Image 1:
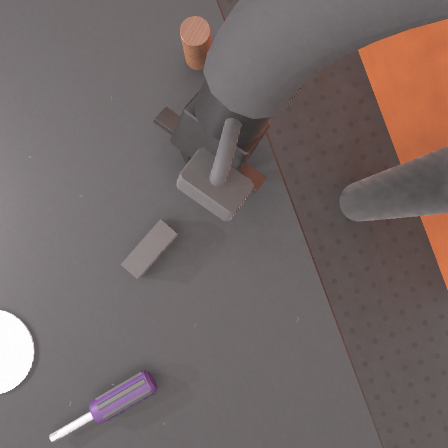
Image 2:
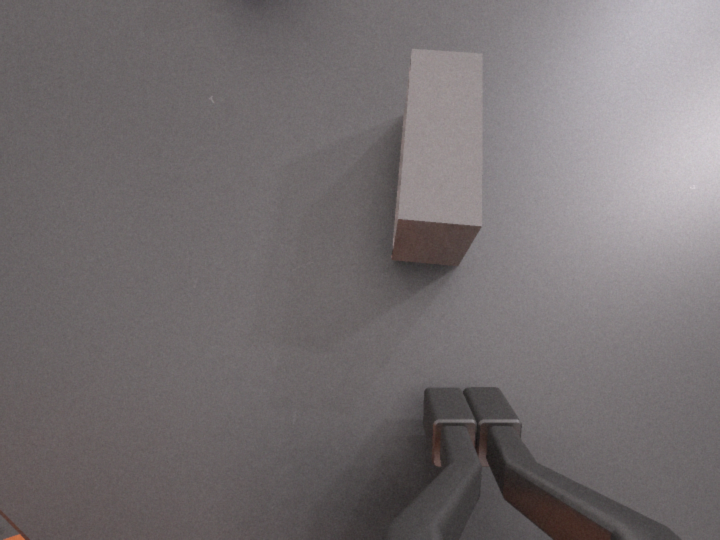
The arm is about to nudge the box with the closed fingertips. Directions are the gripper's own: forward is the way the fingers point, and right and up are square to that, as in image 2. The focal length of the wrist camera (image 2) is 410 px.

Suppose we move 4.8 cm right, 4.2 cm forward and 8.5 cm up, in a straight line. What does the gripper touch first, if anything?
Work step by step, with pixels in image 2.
Path of the gripper's tip: (461, 407) to (589, 110)
Height above the table: 0.5 cm to 1.7 cm
Nothing is in the way.
Answer: Nothing
